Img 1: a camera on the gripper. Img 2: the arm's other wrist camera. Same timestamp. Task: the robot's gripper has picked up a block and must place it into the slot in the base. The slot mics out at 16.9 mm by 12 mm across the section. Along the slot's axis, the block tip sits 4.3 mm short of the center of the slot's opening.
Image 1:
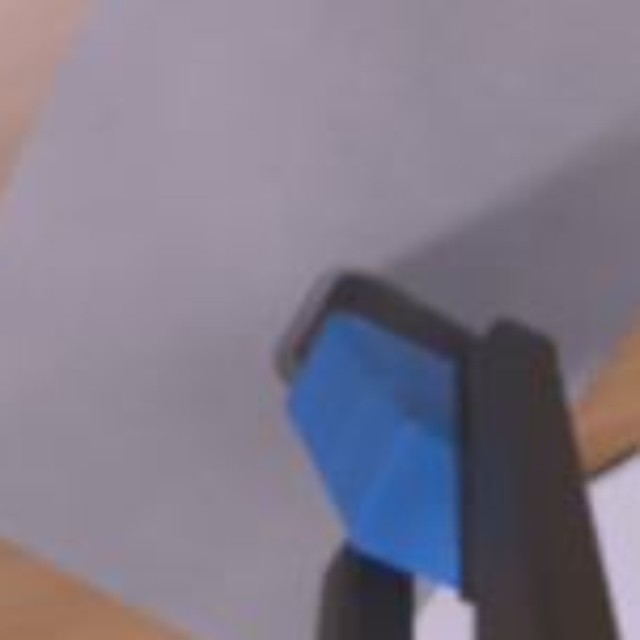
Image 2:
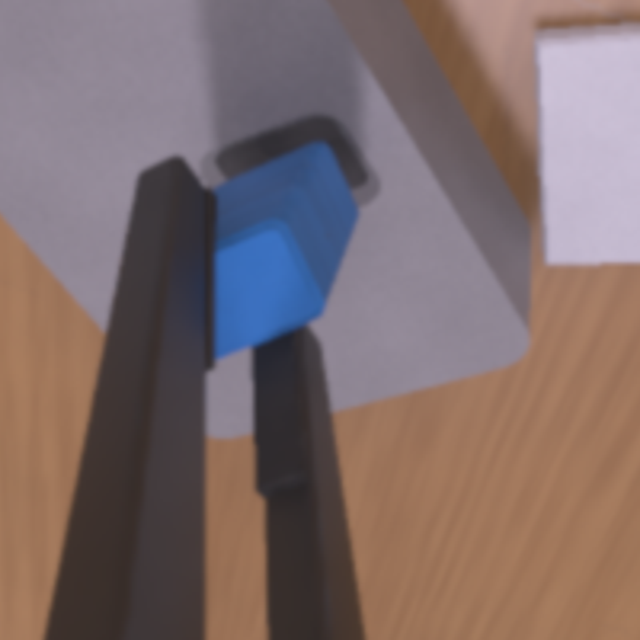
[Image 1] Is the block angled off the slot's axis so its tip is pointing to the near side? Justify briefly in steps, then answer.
Tip at (381, 393)
20 mm back along its center line: (427, 460)
If it were straight, that would be at (337, 518)
The difference has a component of 70.1 px to the near side
At about 9.92 px/mm, that's 70.1 / 9.92 = 7.1 mm
Its back end leans asin(7.1 / 20) = 21° that way, so its tip points to the far side
Answer: No

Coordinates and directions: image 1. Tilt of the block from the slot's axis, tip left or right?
Left

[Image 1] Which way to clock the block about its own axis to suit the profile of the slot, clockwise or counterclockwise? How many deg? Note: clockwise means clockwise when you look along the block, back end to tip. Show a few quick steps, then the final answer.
Across its tip, its midline runs from (357, 437) to (404, 348)
Matched to the slot, that would run from (357, 437) to (404, 348)
So it's rolled about 0°
Answer: 0 degrees

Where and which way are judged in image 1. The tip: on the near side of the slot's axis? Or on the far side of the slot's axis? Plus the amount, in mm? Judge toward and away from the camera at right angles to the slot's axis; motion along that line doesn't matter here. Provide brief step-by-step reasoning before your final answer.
Image 1: tip at (381, 393), slot at (391, 366)
Image 2: tip at (286, 203), slot at (289, 178)
Let g be the gap along the axis, d the offset away from image 1's camera, and s the offset to the right in image 1
s ≈ -0.1 mm
In image 1 it looks 2.6 mm out along the axis: 0.53 g + 0.85 d = 2.6
In image 2 it looks 0.2 mm across the axis (right is positive): 0.76 d + 0.65 s = 0.2
Solving: g = 4.3 mm, d = 0.3 mm
Answer: Far side, 0.3 mm

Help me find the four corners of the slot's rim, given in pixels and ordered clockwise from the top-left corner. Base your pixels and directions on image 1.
(340, 273), (501, 365), (438, 455), (283, 368)

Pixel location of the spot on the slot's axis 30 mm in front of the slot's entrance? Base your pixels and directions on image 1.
(324, 555)

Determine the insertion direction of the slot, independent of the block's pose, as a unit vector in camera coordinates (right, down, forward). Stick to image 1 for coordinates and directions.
[0.15, -0.58, 0.80]

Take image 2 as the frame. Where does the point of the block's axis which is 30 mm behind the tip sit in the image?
(241, 280)

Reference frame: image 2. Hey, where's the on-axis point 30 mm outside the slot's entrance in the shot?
(253, 358)

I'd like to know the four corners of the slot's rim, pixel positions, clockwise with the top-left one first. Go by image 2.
(206, 164), (326, 120), (373, 191), (255, 231)

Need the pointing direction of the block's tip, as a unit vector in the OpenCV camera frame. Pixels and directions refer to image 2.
[0.17, -0.34, 0.93]

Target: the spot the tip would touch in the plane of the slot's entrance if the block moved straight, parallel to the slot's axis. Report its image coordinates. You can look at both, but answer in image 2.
(290, 179)

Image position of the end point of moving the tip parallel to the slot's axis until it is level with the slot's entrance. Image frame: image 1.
(389, 369)
